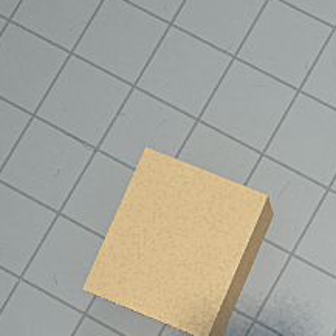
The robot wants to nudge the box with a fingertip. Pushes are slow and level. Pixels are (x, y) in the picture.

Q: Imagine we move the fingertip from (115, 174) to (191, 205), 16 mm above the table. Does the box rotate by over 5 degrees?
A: Yes

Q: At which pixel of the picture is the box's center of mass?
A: (183, 250)

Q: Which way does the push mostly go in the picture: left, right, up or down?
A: right
